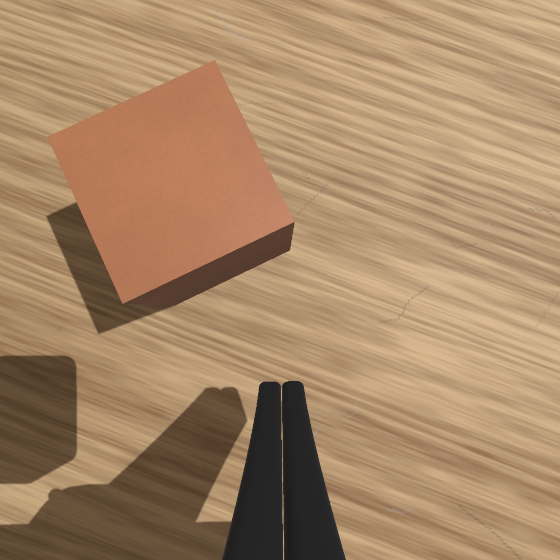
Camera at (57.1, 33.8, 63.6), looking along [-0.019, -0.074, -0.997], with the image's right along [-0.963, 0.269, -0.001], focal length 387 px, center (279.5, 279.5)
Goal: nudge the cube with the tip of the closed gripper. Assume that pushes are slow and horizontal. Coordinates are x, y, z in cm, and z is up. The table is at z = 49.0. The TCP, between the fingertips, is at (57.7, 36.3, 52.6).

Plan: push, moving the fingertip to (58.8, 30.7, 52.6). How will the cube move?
It slides along with almost no turn.
